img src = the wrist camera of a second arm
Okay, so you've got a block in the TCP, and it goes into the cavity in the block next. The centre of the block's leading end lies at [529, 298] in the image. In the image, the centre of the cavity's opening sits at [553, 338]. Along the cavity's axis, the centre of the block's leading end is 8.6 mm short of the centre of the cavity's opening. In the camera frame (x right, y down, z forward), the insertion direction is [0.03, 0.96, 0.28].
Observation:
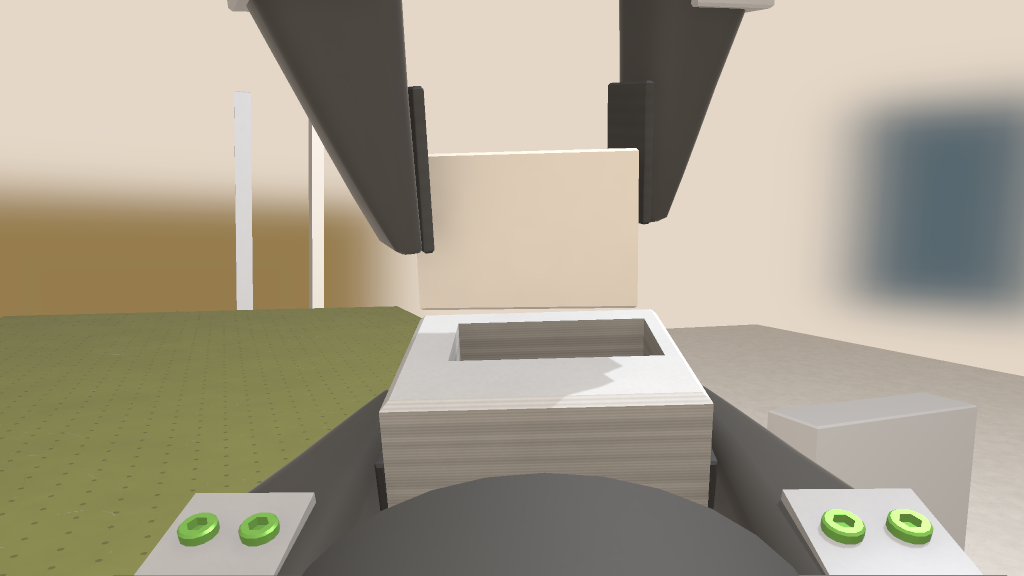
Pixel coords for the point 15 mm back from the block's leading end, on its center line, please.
[527, 214]
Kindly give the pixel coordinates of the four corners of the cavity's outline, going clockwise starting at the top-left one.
[458, 323], [644, 318], [665, 355], [448, 361]
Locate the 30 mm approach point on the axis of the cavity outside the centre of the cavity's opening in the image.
[550, 176]
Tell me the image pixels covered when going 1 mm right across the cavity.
5.4
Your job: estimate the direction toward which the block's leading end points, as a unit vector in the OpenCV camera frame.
[0.03, 0.98, 0.19]
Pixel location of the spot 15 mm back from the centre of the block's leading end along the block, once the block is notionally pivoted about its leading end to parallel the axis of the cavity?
[527, 215]
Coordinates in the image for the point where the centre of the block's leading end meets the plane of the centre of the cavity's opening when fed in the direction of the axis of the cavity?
[531, 342]
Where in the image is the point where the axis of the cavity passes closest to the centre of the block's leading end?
[552, 294]
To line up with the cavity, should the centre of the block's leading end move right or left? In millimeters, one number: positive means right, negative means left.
4.2
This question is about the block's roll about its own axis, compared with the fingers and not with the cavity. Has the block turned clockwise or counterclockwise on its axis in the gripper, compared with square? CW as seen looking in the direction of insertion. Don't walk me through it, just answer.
Clockwise
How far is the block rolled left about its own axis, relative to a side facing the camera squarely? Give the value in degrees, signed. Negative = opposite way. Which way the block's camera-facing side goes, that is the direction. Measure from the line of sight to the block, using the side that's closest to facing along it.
3
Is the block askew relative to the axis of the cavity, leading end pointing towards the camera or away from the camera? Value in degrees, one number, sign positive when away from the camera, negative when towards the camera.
-5
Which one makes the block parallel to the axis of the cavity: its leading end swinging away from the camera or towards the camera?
Away
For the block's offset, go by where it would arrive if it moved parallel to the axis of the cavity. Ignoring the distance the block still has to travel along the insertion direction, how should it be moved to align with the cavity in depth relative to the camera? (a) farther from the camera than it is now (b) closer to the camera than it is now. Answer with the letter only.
a
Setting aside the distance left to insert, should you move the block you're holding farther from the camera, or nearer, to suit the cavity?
Farther
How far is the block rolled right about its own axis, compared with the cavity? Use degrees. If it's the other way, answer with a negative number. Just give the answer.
-3
